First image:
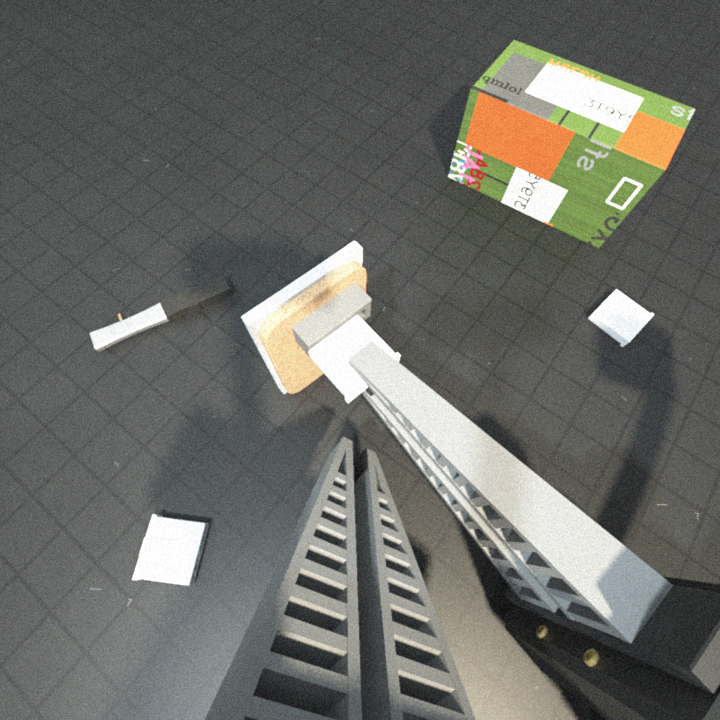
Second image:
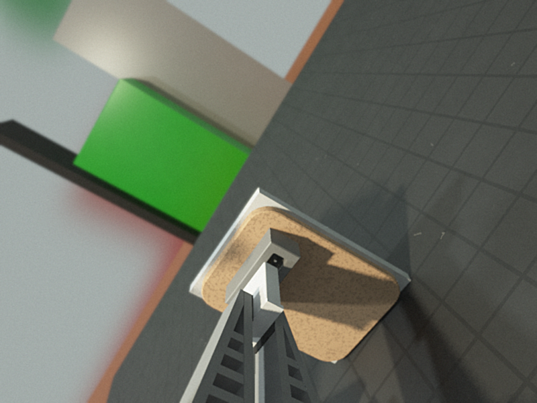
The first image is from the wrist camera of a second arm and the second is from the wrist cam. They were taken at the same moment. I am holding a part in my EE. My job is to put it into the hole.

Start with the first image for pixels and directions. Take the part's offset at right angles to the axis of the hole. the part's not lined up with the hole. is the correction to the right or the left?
to the right

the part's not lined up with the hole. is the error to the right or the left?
to the left

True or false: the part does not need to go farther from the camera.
False

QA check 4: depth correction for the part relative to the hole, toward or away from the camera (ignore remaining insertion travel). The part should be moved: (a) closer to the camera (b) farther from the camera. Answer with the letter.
b
